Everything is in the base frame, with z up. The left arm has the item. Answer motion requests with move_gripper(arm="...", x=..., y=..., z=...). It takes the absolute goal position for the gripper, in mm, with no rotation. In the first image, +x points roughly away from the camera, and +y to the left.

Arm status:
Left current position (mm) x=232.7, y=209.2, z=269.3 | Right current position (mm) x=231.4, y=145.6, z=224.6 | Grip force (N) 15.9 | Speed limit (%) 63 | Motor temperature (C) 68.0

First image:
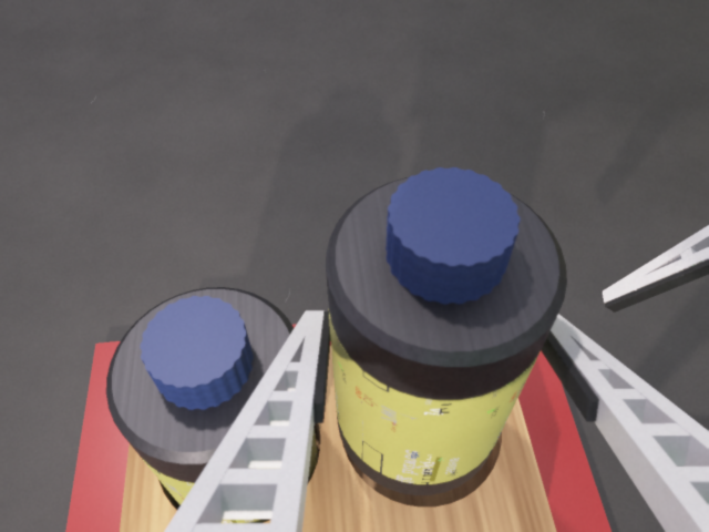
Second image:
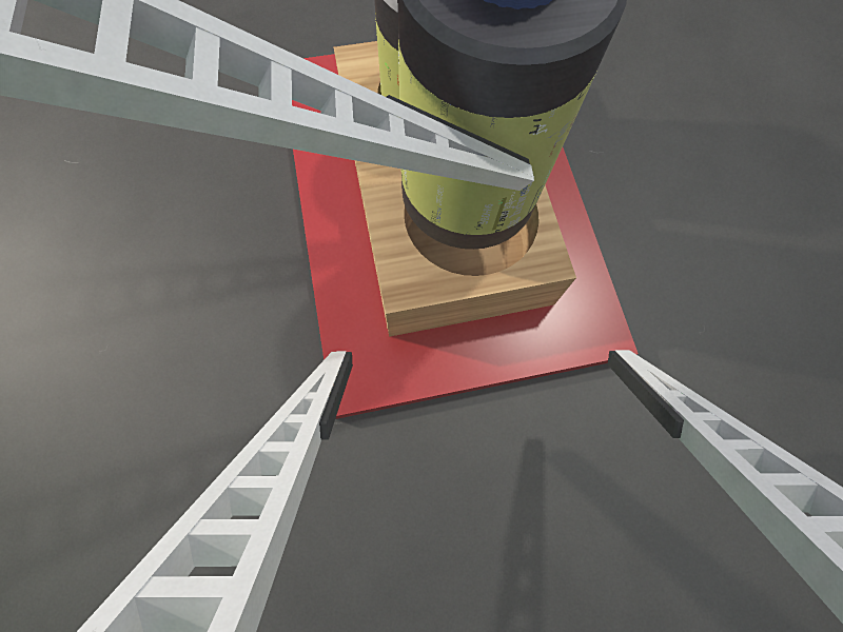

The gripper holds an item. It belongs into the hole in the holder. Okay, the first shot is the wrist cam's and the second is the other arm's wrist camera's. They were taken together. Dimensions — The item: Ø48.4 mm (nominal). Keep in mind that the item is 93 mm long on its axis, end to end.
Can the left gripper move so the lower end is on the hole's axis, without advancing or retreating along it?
move_gripper(arm="left", x=235.3, y=207.1, z=269.3)
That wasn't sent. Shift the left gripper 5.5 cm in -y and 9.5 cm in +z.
move_gripper(arm="left", x=232.7, y=154.2, z=364.3)
